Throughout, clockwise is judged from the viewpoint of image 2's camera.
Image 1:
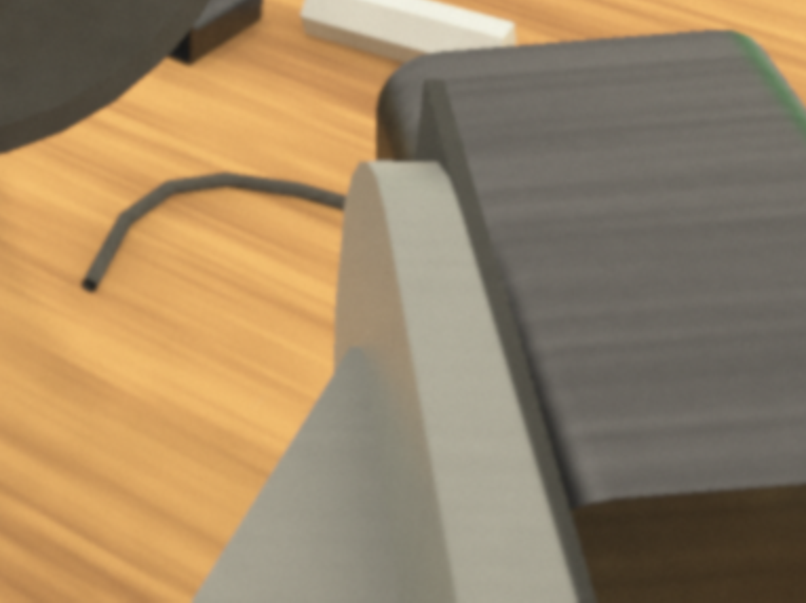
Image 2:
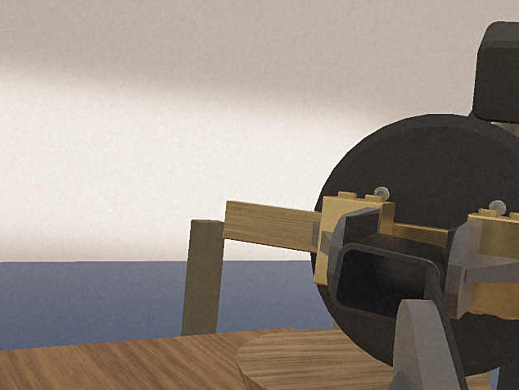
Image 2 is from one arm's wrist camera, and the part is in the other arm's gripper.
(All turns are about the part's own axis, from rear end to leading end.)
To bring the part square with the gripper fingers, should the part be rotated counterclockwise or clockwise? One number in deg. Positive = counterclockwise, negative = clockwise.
5
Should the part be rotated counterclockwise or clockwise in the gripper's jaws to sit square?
counterclockwise
